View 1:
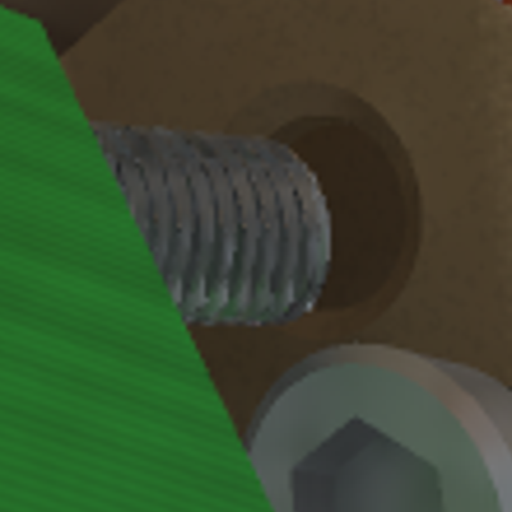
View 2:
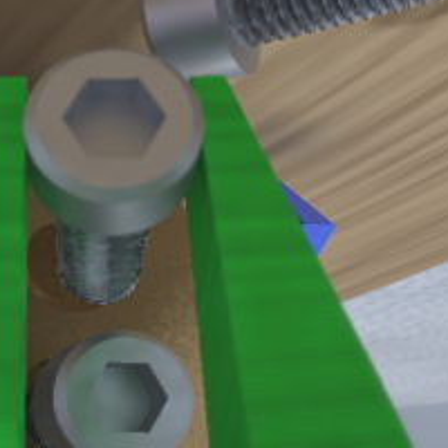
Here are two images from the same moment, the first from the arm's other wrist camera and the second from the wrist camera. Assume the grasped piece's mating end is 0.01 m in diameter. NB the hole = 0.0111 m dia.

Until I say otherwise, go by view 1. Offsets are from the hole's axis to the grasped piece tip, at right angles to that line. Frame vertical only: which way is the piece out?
Toward the bottom
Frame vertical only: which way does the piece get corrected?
Toward the top
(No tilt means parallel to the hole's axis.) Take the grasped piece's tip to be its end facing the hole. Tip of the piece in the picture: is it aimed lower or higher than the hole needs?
higher
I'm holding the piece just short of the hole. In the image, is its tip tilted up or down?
Up
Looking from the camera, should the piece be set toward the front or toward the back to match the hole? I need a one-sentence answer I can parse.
It should be set toward the back.
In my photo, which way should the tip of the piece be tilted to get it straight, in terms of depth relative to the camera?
Away from the camera
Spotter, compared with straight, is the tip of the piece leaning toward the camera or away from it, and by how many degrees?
Toward the camera, 16°
